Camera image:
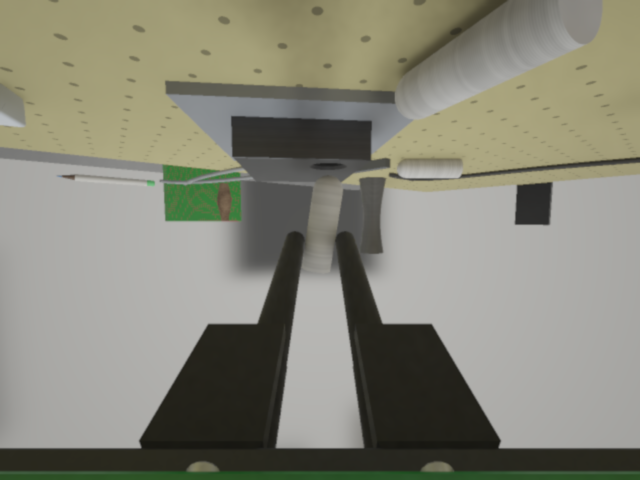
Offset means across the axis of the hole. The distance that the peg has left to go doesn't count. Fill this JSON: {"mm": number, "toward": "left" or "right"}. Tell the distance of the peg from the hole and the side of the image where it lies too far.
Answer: {"mm": 1.2, "toward": "right"}
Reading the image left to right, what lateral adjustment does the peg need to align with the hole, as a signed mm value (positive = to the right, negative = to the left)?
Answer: -1.2 mm
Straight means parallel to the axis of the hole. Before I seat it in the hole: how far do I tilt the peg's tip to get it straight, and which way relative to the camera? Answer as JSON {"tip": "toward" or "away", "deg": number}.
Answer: {"tip": "away", "deg": 3}
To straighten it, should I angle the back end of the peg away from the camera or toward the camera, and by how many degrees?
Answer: Toward the camera, 3 degrees
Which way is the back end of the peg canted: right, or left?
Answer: It's canted left.
